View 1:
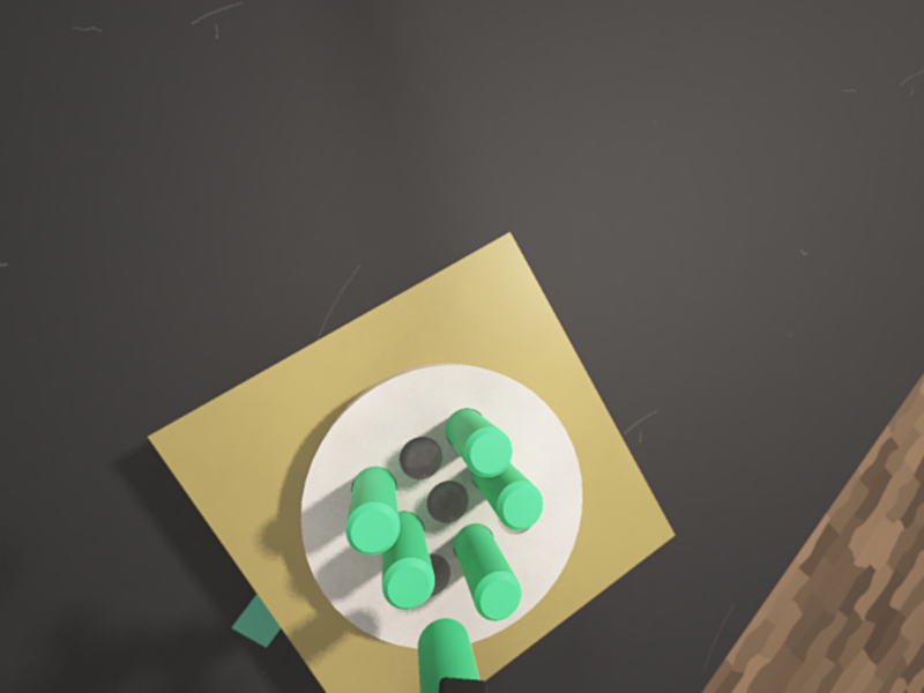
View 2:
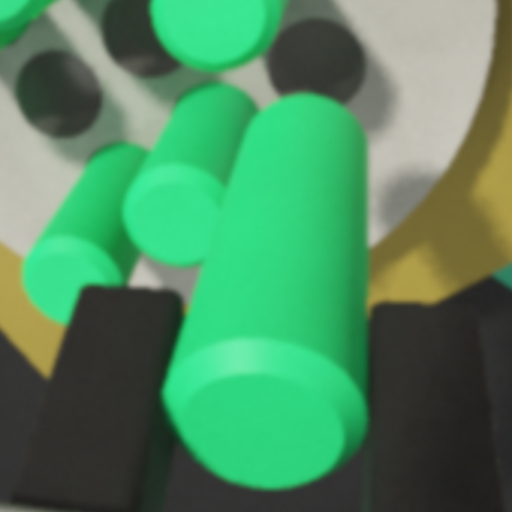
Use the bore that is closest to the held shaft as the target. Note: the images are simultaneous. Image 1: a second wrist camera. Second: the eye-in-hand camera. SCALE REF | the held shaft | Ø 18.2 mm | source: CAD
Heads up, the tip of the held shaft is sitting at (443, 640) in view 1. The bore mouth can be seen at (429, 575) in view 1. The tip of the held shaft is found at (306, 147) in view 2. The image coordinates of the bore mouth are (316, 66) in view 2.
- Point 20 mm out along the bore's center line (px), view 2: (312, 100)
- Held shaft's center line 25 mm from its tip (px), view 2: (292, 237)
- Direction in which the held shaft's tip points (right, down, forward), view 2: [0.01, -0.53, 0.85]
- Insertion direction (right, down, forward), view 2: [-0.01, -0.49, 0.87]
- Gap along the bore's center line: 40.9 mm
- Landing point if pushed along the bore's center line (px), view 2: (317, 67)
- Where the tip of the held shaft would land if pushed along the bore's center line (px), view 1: (429, 575)

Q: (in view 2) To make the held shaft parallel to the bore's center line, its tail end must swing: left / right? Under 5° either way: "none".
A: none

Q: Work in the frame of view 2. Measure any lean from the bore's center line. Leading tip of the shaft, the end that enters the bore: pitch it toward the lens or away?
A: Away

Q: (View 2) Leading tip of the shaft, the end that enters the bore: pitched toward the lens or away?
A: Toward the lens
